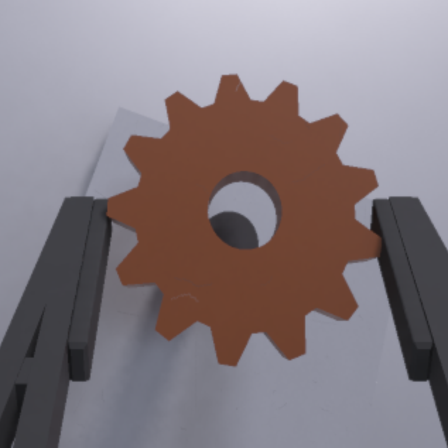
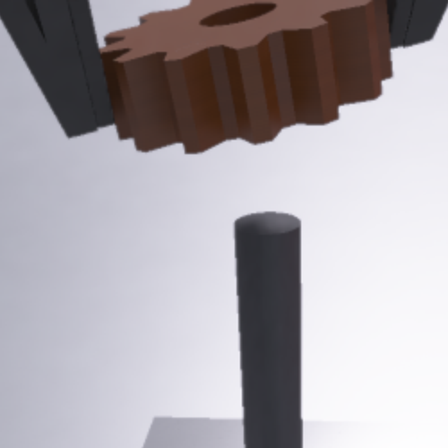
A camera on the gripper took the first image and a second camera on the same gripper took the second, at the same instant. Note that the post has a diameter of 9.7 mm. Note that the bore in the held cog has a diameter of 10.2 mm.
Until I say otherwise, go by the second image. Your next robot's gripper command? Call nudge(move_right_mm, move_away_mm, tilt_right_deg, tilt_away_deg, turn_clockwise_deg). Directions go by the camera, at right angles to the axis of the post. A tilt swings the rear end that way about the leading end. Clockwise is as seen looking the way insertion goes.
nudge(1.4, -2.3, 9, 1, 0)

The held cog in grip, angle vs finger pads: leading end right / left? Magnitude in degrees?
0 deg
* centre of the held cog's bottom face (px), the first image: (241, 217)
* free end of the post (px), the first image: (229, 242)
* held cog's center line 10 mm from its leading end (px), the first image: (244, 210)
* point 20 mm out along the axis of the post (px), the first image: (255, 233)
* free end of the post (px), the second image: (267, 222)
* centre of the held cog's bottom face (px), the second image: (253, 102)
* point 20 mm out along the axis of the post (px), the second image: (263, 64)
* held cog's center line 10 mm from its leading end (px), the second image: (238, 18)
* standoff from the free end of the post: 15.0 mm
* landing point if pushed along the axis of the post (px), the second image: (257, 217)
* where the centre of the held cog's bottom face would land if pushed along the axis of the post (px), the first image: (223, 226)
